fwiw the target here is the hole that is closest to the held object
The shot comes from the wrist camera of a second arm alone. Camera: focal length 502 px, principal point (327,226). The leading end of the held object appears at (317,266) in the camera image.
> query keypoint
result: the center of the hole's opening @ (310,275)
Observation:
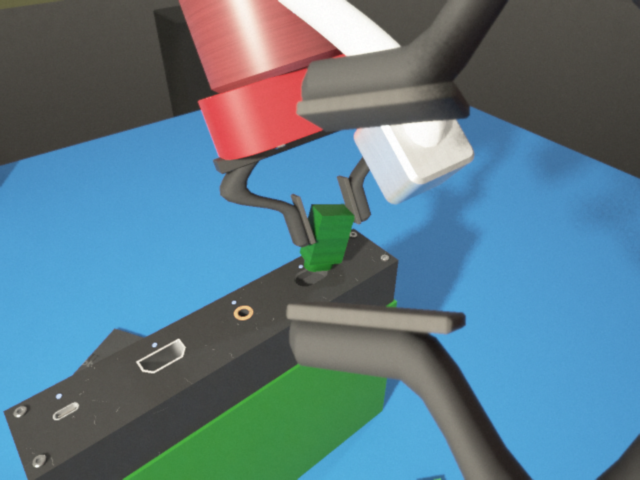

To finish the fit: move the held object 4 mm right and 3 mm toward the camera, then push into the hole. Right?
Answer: No. That move goes the wrong way. Tilt the held object's top 13.3 degrees left and 10.2 degrees toward the camera, pivoting on its tip. Turn it 13.0 degrees counterclockwise, as seen from its top. Shift the held object 4 mm left and 3 mm toward the camera. Then slide it straight in.
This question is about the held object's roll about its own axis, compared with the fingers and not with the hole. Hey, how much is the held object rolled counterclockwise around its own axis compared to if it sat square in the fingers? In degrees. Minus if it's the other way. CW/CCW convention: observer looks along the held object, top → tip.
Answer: 1.9
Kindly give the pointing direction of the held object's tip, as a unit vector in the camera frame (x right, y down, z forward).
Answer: [-0.23, 0.87, 0.44]
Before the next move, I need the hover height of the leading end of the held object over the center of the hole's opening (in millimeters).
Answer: 4
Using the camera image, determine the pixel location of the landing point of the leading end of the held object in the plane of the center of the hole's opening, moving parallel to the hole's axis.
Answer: (317,272)
